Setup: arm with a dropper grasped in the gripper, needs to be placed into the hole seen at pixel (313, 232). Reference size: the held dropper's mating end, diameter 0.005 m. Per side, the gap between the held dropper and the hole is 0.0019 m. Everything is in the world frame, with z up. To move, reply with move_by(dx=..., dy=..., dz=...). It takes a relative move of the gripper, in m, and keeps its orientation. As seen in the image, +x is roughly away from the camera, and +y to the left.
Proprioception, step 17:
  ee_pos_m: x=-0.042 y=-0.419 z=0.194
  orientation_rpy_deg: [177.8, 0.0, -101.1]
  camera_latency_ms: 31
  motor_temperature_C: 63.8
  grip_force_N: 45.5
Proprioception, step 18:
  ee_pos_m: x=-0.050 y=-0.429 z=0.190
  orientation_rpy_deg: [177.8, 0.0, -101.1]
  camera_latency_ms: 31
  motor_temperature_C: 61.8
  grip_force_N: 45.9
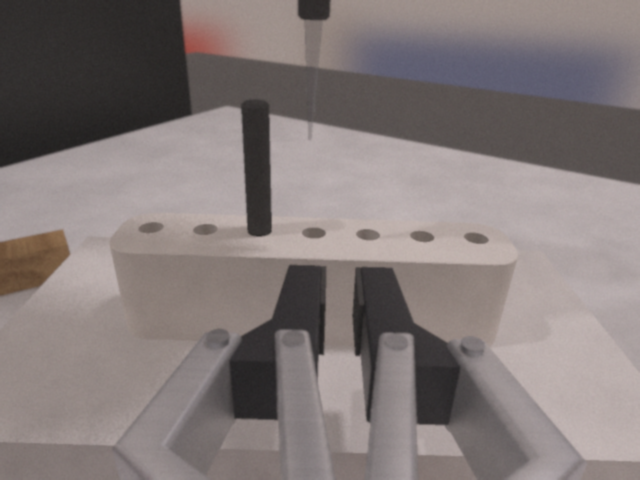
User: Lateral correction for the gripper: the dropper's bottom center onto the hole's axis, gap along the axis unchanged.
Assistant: move_by(dx=0.009, dy=-0.002, dz=0.000)
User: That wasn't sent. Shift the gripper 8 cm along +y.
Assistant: move_by(dx=0.000, dy=0.080, dz=0.000)
